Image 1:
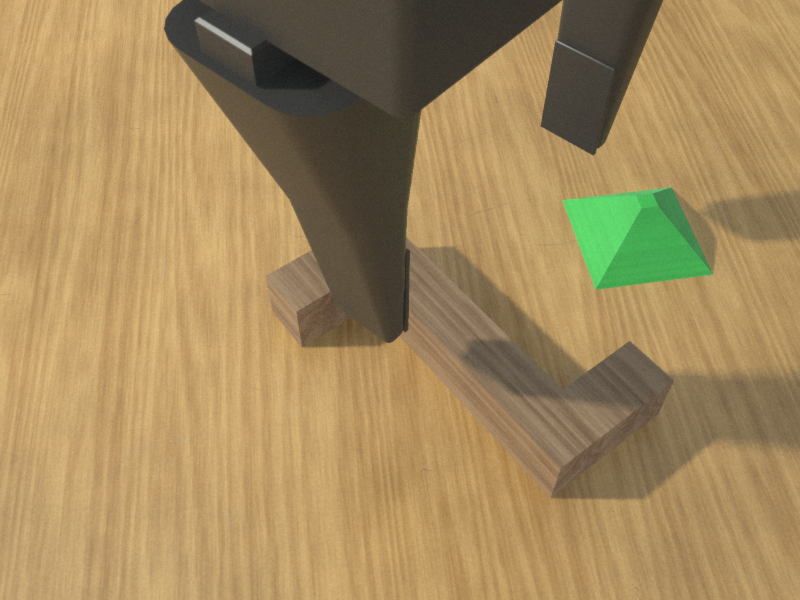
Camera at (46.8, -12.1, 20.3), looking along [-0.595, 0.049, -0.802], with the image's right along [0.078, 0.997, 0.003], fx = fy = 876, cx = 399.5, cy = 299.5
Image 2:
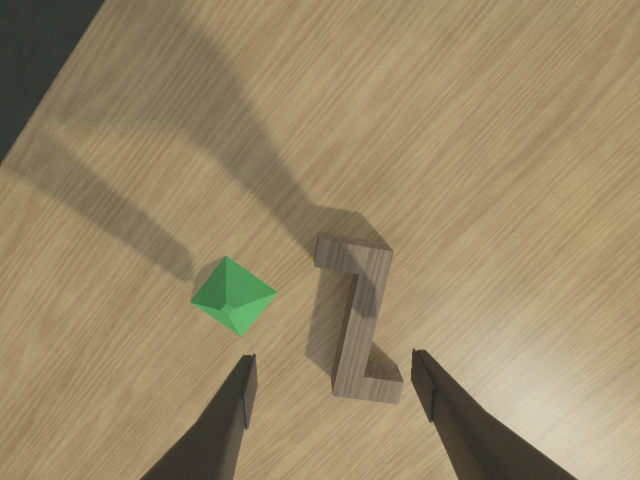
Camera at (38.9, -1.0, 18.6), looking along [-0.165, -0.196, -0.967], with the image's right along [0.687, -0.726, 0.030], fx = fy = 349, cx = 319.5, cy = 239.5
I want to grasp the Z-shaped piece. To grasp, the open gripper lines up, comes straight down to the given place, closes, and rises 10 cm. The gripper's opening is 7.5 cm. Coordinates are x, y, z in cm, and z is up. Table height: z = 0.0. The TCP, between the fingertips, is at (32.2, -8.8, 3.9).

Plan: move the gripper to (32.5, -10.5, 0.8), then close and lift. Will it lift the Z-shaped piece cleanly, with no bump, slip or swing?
Yes.

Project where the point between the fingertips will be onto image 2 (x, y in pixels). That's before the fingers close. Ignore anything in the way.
(355, 347)
